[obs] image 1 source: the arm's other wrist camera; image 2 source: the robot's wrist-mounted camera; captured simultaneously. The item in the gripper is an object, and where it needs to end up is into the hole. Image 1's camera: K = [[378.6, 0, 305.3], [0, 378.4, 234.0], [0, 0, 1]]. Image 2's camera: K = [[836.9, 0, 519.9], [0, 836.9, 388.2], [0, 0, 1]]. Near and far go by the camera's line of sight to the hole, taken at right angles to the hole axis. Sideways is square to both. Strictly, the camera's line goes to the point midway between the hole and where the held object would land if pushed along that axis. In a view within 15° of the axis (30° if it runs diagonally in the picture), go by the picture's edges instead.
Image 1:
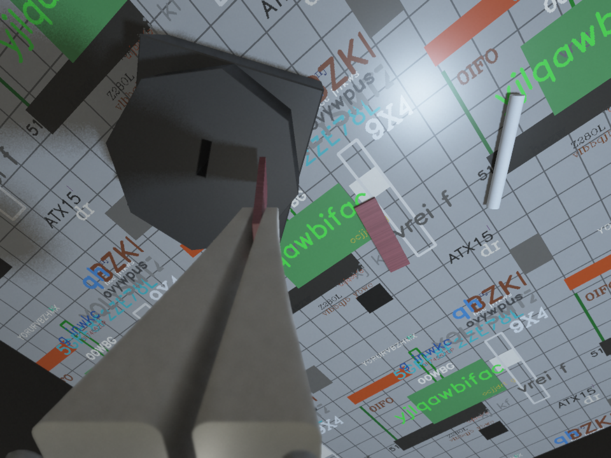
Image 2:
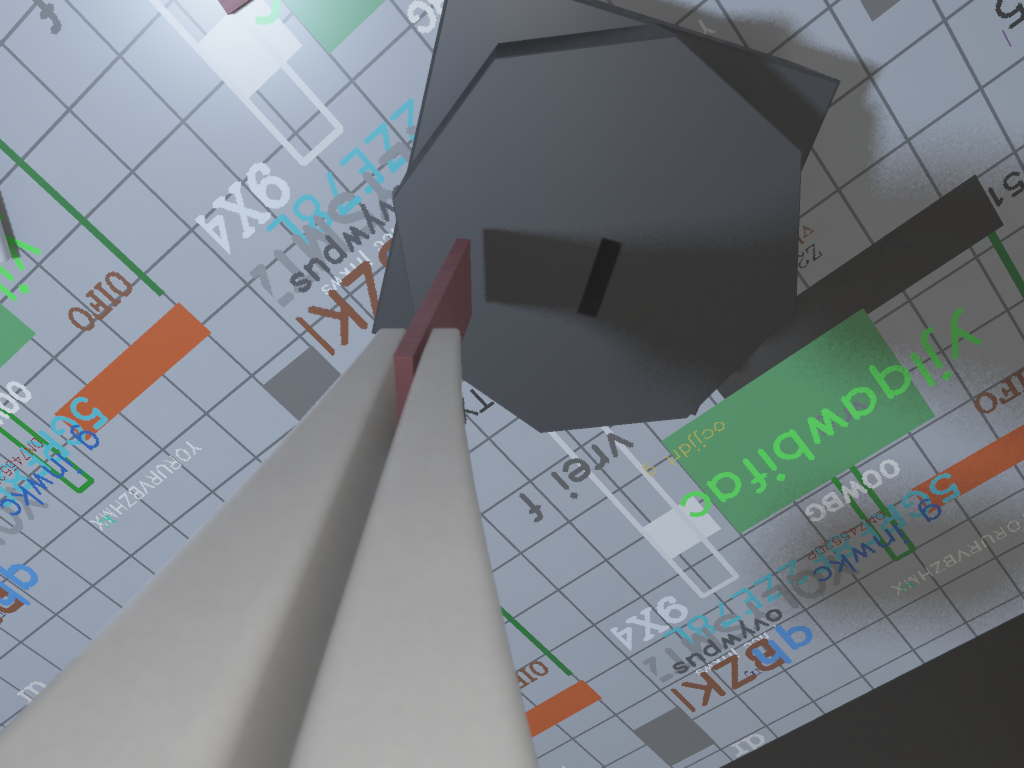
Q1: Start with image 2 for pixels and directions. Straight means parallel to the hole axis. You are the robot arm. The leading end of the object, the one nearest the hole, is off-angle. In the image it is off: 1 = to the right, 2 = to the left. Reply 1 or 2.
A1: 1
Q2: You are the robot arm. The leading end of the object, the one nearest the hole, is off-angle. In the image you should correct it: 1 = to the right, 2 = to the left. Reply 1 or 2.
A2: 2
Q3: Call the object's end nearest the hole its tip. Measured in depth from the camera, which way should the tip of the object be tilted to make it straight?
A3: Toward the camera
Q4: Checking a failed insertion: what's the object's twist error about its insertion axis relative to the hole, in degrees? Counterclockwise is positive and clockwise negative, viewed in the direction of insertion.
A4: 16°
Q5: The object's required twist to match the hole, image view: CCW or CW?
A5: CW
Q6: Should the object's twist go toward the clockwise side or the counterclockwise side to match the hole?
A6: clockwise
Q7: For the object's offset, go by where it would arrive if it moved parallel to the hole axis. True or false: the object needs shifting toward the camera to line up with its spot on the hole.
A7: False
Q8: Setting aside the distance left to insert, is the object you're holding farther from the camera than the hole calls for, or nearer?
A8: Nearer
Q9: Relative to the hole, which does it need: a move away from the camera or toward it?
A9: away
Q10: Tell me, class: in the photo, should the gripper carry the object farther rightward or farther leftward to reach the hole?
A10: It should carry it farther rightward.
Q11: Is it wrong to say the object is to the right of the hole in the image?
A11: Yes
